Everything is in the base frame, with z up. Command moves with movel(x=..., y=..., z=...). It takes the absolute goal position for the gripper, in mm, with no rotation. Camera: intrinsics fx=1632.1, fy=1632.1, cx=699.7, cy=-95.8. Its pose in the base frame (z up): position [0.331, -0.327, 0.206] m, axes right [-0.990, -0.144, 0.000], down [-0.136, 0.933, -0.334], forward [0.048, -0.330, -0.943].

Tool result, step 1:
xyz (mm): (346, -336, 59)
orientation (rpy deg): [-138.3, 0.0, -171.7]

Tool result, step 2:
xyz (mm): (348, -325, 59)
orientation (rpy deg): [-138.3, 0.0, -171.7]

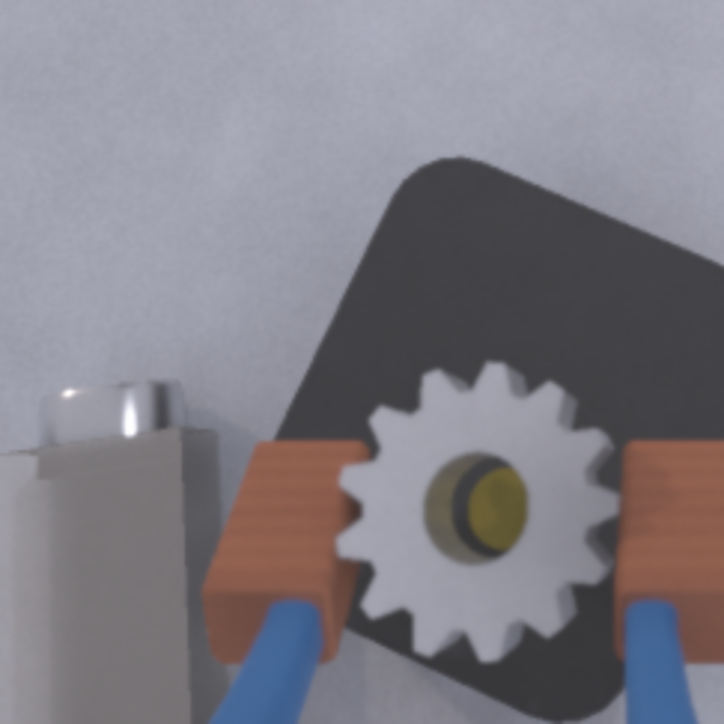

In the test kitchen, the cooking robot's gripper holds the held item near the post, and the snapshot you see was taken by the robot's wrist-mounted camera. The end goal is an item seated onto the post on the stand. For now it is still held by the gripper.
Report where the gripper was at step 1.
(346, -336, 59)
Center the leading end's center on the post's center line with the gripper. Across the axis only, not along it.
movel(x=348, y=-325, z=59)
